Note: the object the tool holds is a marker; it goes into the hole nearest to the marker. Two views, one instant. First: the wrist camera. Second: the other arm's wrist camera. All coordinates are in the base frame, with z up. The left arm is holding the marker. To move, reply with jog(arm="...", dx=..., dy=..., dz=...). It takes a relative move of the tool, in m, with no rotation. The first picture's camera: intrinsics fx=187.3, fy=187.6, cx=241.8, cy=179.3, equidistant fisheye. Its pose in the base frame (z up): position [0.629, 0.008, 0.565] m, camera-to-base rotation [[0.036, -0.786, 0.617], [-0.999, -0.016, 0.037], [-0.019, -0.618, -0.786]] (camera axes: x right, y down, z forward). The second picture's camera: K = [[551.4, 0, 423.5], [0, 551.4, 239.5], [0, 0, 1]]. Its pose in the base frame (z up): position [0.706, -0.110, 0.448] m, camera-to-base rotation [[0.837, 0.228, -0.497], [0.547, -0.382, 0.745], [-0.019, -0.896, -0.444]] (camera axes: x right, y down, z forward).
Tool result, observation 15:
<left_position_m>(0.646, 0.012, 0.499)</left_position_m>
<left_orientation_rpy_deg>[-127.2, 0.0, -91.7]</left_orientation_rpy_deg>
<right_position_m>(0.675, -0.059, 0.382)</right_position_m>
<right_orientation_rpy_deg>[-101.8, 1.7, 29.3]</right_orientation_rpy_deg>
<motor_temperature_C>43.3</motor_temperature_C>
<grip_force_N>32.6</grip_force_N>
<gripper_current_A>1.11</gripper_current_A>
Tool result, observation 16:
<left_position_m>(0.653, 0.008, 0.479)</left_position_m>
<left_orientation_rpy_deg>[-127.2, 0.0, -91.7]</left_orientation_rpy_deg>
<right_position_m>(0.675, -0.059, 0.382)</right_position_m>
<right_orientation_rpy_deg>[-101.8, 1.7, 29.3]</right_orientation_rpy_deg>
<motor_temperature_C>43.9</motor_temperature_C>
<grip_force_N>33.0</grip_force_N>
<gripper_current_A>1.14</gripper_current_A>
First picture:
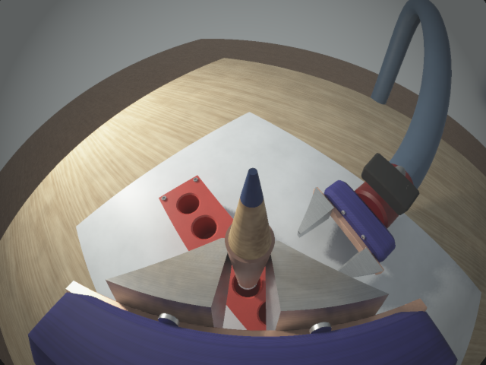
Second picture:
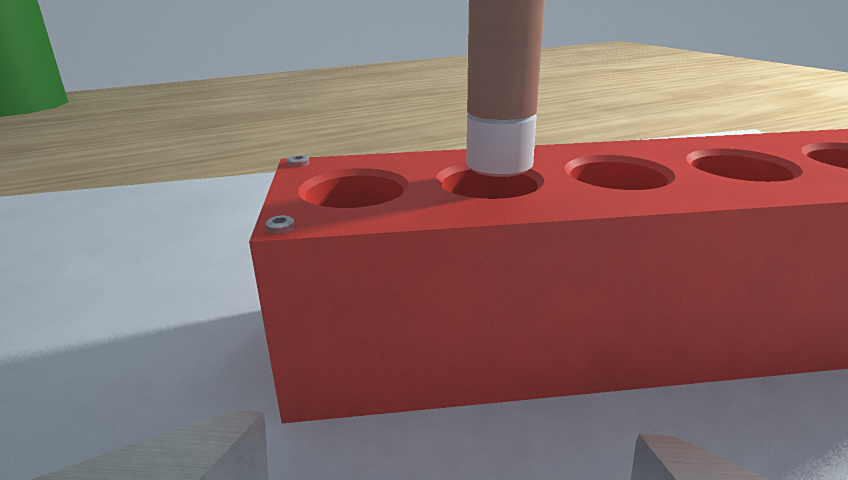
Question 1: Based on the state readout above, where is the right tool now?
(0.675, -0.059, 0.382)
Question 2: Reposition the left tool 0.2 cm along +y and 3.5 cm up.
jog(arm="left", dx=0.000, dy=0.002, dz=0.035)
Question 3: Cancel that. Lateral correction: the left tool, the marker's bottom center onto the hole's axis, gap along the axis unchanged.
jog(arm="left", dx=-0.002, dy=0.000, dz=0.000)
